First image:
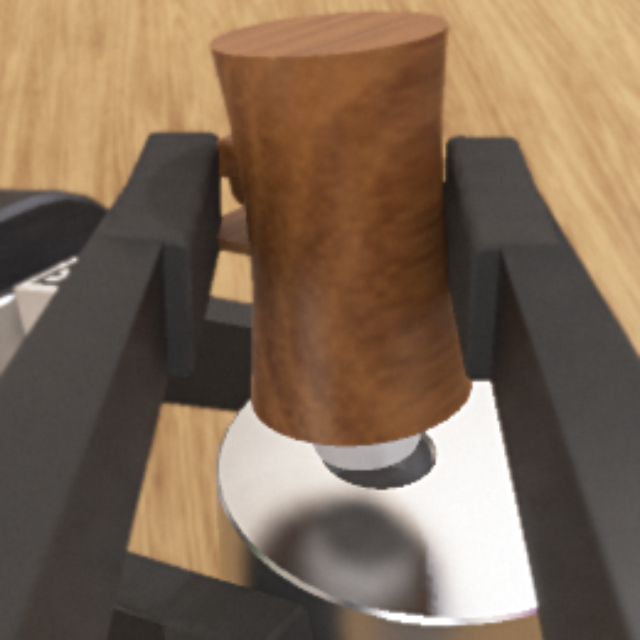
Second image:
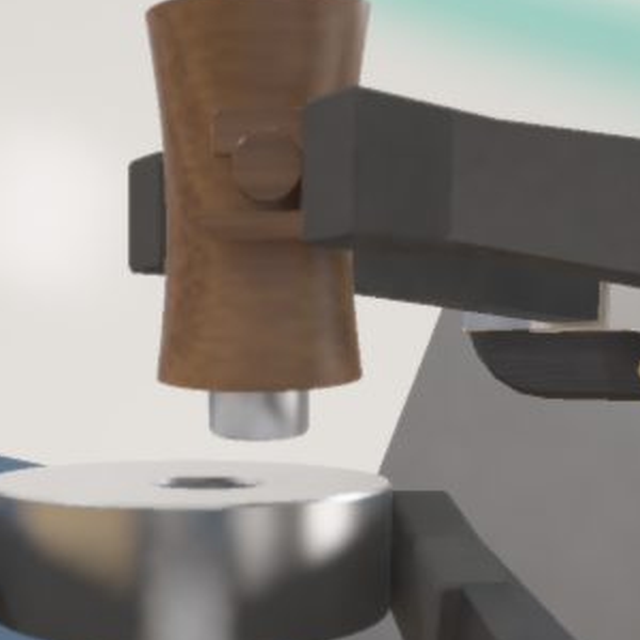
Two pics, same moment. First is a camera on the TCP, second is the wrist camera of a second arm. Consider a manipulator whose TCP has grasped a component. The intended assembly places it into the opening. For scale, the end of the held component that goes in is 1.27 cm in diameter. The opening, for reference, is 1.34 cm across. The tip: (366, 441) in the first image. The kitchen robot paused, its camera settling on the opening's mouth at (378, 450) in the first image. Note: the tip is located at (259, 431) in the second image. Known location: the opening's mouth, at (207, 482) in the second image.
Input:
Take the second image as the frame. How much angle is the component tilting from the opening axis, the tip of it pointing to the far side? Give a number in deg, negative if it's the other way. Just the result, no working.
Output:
8.4

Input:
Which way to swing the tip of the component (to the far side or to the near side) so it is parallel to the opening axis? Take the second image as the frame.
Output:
Near side

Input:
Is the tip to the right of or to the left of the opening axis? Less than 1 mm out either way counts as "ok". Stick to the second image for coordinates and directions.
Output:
Right

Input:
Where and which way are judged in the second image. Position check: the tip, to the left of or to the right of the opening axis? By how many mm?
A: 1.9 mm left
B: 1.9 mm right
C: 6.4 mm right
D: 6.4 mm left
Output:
C

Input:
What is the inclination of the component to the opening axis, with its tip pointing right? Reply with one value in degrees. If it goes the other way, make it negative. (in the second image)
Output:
0.9

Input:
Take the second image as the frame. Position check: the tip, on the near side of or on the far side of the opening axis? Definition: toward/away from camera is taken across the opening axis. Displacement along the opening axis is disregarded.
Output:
Far side

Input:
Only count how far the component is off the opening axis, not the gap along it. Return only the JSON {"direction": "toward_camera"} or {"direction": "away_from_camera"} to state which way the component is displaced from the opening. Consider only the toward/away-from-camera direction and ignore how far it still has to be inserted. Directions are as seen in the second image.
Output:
{"direction": "away_from_camera"}

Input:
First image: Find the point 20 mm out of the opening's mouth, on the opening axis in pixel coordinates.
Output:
(383, 308)

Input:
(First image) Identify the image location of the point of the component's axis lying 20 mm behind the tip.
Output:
(351, 282)

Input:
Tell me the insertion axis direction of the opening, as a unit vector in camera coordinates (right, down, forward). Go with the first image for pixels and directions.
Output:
[-0.02, 0.94, 0.33]

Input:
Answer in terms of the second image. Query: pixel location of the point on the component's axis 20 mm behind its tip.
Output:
(258, 269)

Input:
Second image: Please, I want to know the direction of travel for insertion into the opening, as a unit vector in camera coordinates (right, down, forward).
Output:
[0.00, 0.99, 0.10]

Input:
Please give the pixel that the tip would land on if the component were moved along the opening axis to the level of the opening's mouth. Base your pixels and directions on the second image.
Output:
(258, 480)

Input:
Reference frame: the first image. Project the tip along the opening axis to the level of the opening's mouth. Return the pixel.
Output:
(365, 486)

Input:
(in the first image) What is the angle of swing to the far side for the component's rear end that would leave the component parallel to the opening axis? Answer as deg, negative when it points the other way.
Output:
-5.6

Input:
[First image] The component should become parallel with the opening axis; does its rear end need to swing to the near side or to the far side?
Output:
Near side
